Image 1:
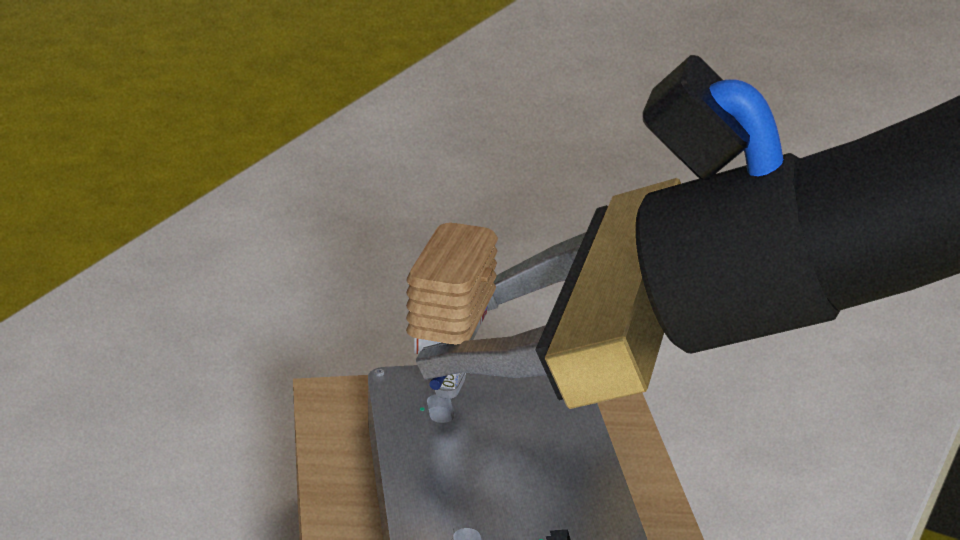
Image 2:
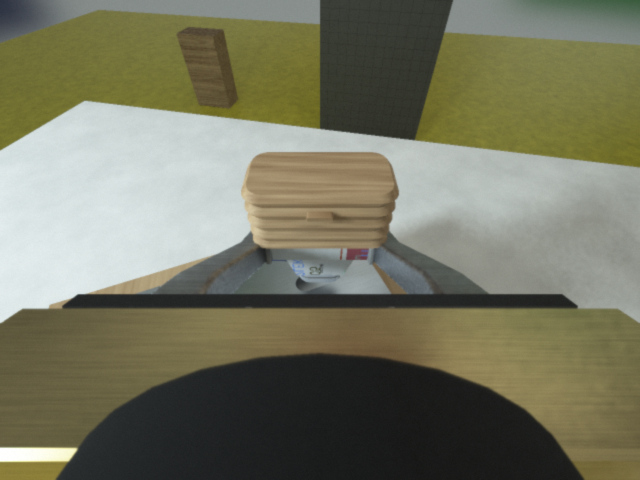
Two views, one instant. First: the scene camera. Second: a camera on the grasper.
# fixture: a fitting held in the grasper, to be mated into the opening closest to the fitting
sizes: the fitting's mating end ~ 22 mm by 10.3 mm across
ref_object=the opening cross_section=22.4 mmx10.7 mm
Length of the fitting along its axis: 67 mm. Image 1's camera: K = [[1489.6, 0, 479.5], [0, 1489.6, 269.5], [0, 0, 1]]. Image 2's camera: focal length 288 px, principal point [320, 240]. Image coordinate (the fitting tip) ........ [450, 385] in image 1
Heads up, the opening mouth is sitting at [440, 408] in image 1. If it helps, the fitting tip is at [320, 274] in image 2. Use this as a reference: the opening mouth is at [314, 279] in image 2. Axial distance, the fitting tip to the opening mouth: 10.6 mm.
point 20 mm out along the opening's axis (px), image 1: [441, 370]
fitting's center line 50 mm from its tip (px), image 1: [452, 287]
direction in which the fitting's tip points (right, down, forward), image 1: [-0.03, 0.87, 0.49]
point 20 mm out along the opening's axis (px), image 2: [314, 259]
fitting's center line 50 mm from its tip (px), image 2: [320, 206]
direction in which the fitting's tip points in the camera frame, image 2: [0.00, 0.65, 0.76]
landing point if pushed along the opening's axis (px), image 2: [320, 284]
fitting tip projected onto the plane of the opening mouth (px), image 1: [449, 405]

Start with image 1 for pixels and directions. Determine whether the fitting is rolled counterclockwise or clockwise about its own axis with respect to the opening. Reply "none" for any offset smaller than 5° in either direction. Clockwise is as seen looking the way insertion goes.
clockwise

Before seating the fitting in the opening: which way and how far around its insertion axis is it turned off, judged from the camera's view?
clockwise 23°

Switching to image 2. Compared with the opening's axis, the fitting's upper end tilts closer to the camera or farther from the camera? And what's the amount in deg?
0°
